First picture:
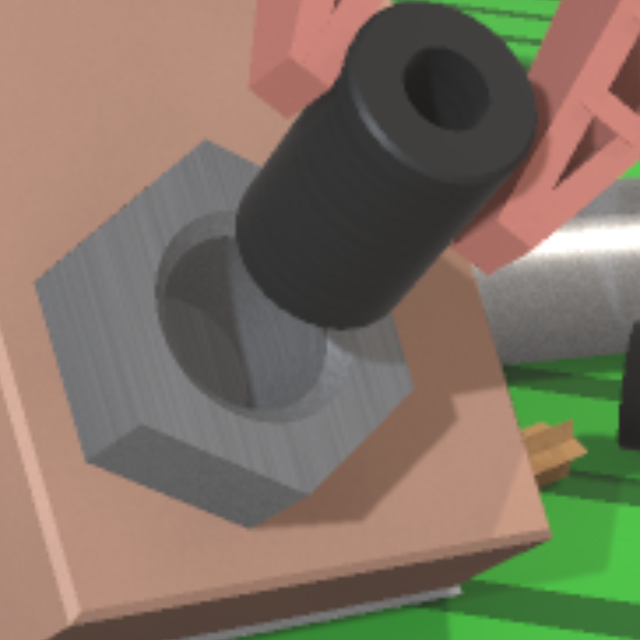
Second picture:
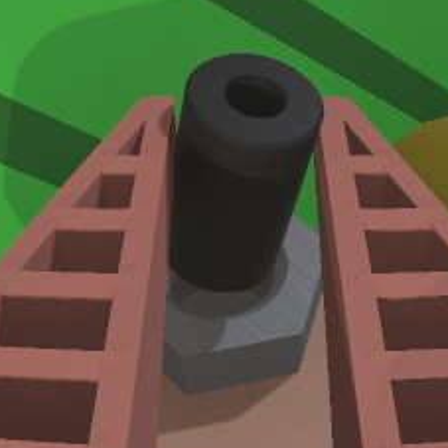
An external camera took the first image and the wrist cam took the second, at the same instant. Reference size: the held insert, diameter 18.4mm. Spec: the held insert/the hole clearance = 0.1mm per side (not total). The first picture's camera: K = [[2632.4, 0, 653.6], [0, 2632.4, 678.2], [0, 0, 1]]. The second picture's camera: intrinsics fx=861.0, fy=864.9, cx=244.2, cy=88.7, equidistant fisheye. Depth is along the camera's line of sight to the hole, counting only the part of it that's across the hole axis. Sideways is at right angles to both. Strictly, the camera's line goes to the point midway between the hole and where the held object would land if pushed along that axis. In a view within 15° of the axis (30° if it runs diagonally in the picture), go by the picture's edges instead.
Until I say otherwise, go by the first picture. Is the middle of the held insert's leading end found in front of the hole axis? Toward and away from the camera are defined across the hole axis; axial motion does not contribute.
No

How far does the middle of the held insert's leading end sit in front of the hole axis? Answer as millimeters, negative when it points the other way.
-3.9

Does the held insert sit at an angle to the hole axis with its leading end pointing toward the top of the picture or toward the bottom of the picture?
Down

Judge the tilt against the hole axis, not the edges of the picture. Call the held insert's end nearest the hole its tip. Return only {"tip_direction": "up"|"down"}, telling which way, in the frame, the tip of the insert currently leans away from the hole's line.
{"tip_direction": "down"}

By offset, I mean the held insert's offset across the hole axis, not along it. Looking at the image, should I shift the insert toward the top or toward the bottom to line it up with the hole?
Shift it toward the bottom of the image.

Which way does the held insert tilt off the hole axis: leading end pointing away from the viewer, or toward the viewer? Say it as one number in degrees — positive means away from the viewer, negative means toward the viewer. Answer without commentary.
4

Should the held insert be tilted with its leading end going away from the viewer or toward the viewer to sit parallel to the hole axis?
Toward
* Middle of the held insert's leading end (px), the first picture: (324, 245)
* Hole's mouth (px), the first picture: (257, 316)
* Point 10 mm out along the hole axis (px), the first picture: (307, 280)
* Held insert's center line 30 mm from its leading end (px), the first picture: (445, 90)
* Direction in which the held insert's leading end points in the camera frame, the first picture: [-0.46, 0.32, 0.83]
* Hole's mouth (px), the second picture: (219, 263)
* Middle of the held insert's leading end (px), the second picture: (219, 243)
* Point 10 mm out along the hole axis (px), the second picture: (218, 224)
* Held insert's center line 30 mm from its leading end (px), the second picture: (255, 97)
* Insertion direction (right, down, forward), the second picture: [0.00, 0.76, 0.66]
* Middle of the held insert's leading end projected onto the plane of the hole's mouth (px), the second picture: (220, 284)
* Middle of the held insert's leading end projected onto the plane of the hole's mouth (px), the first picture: (271, 283)

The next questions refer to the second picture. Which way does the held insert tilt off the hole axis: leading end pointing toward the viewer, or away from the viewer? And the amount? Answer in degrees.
0°
